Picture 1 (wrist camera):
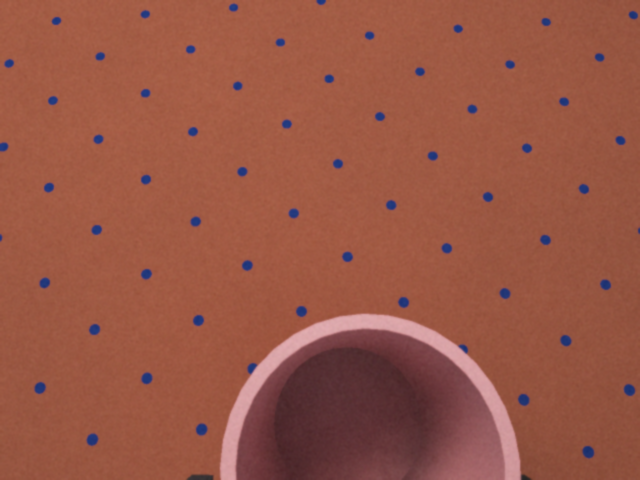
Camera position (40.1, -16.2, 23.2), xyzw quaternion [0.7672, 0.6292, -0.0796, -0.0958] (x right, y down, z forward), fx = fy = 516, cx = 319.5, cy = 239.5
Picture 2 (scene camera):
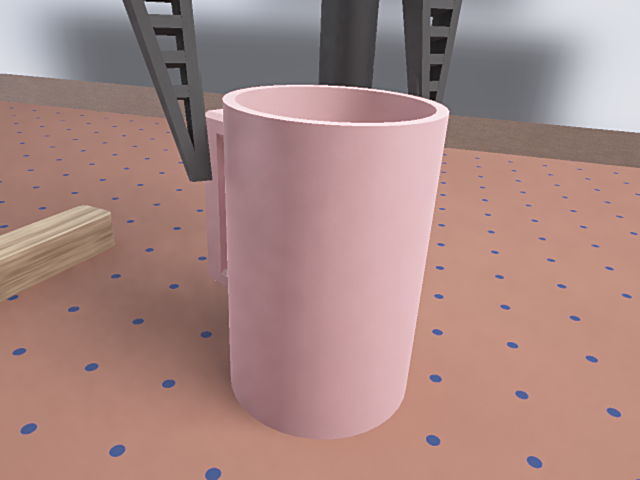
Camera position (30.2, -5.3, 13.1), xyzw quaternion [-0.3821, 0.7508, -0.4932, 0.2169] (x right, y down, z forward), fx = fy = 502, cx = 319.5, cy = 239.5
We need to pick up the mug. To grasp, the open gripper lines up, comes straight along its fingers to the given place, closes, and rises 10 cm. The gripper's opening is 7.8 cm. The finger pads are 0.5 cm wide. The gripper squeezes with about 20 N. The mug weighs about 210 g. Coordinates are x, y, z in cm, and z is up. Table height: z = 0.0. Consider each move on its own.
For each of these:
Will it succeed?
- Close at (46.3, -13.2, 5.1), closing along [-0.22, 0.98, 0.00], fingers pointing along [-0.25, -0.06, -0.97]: Yes
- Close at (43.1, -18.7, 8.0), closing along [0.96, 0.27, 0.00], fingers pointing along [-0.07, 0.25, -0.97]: No
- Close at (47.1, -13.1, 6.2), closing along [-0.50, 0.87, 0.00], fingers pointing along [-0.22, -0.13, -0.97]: Yes
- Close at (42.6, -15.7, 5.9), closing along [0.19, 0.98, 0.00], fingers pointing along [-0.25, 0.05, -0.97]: Yes
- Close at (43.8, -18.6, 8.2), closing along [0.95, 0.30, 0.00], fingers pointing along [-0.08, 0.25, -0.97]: No
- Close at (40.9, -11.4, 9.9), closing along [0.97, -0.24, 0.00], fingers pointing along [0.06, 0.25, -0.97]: No
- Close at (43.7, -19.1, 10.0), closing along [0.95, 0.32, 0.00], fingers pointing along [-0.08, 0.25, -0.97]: No
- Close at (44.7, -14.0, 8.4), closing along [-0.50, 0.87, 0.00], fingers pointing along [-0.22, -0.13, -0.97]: Yes
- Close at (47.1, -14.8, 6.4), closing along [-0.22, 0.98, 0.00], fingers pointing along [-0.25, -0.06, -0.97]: Yes
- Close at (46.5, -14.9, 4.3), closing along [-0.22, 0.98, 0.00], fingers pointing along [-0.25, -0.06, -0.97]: Yes
